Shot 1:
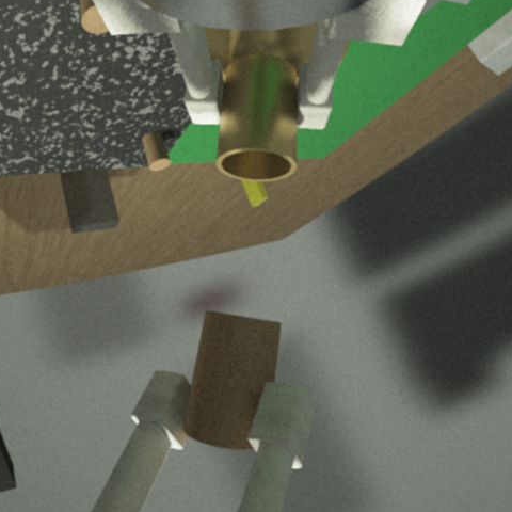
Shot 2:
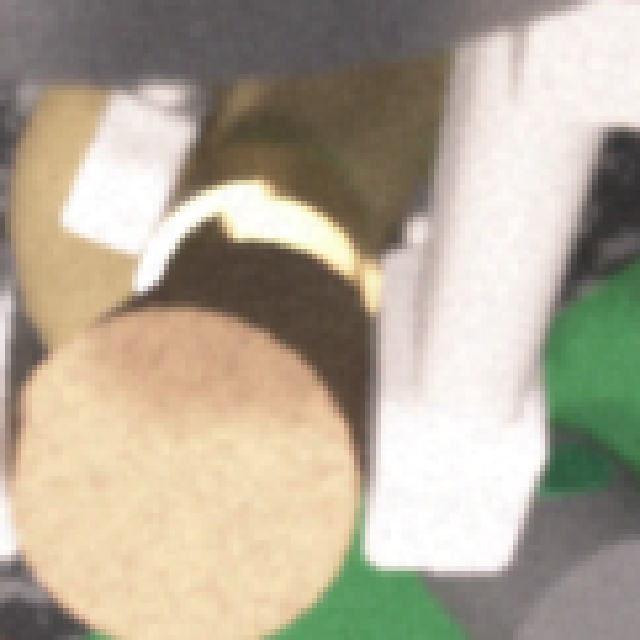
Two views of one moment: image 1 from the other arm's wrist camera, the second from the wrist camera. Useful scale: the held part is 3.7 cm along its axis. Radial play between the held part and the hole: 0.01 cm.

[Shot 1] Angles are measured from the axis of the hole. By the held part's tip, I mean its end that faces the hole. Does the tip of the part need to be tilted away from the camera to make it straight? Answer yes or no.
yes
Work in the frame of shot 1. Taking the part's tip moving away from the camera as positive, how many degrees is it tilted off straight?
-3°
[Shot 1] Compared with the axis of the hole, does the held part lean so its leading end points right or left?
right
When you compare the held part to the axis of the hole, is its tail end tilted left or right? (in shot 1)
left
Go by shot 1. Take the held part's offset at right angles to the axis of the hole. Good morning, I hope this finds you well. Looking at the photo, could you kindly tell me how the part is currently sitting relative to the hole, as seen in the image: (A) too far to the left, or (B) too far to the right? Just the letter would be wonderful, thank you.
A
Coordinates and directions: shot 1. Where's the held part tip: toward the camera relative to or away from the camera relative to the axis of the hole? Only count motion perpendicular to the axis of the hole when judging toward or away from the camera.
toward
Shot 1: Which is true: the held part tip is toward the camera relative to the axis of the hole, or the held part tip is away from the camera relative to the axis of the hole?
toward
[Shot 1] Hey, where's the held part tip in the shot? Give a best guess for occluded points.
[243, 316]
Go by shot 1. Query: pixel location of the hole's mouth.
[256, 166]
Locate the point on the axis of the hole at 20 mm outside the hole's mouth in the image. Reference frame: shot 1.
[253, 222]
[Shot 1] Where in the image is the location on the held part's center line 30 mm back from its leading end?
[228, 413]
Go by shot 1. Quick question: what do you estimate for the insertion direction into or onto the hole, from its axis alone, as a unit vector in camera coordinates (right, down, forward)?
[0.02, -0.93, 0.37]
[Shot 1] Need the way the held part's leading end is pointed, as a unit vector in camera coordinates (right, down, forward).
[0.14, -0.93, 0.33]
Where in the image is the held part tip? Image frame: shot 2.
[255, 362]
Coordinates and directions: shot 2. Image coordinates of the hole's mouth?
[260, 304]
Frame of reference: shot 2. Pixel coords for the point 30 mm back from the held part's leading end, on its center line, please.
[195, 456]
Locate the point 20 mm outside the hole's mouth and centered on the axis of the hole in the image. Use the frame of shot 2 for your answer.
[257, 344]
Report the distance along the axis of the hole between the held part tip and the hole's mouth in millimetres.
51 mm
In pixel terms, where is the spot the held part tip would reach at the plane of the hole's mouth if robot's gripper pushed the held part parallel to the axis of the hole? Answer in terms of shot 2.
[262, 256]
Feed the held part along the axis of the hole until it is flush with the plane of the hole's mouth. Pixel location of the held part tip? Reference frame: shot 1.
[250, 159]
